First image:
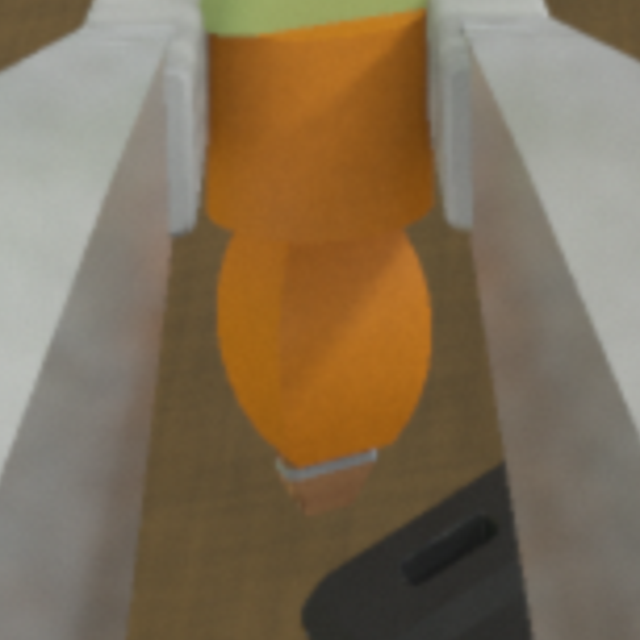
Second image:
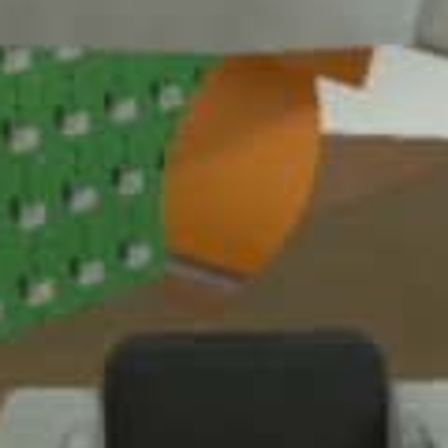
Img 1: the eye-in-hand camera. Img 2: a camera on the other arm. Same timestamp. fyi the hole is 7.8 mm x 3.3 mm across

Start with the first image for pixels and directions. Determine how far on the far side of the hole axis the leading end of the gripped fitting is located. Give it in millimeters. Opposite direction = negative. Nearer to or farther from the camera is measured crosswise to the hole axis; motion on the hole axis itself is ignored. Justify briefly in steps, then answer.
The first image: tip at [326, 505], hole at [449, 547]
The second image: tip at [190, 315], hole at [237, 338]
Let g be the gap along the axis, d the offset away from the first image's camera, and s the offset to the right in the first image
s ≈ -7.5 mm
In the first image it looks 6.0 mm out along the axis: 0.82 g + 0.58 d + 0.02 s = 6.0
In the second image it looks 2.2 mm out along the axis: 0.99 g + 0.12 d - 0.04 s = 2.2
Solving: g = 0.8 mm, d = 9.5 mm
=> 9.5

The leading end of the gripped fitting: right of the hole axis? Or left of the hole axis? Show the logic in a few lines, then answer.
Tip at [326, 505], hole at [449, 547]
Gap along the axis ≈ 0.8 mm
Pushed straight in, it lands at [329, 513]
Its miss has a component of 100.3 px left
Scale that way ≈ 13.37 px/mm
Offset = 100.3 / 13.37 = 7.5 mm
=> left

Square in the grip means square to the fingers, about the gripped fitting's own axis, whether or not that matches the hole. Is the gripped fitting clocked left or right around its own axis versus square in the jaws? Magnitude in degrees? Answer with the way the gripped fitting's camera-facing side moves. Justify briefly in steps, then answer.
Across its tip, its midline runs from [302, 511] to [350, 499]
Square in the fingers, that would run from [300, 505] to [353, 504]
So it's rolled about 27° right
=> right, 27°

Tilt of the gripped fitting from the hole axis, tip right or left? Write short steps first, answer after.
Tip at [326, 505]
30 mm back along its center line: [319, 129]
If it were straight, that would be at [201, 170]
The difference has a component of 124.5 px right
At about 13.46 px/mm, that's 124.5 / 13.46 = 9.2 mm
Its back end leans asin(9.2 / 30) = 18° that way, so its tip points left
=> left

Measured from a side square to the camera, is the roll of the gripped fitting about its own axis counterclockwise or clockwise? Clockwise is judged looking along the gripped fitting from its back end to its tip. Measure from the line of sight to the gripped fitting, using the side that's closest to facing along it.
counterclockwise

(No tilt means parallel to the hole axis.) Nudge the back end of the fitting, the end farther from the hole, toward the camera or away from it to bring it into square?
Toward the camera

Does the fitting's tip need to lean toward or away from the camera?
It needs to lean away from the camera.
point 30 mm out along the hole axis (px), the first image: [323, 196]
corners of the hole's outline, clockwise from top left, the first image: [394, 566], [480, 510], [504, 529], [416, 586]
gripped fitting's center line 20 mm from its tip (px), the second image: [257, 105]
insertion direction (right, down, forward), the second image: [0.02, 1.00, 0.03]
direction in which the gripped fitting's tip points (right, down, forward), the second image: [-0.30, 0.95, 0.04]
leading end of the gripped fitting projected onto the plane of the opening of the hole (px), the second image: [191, 323]
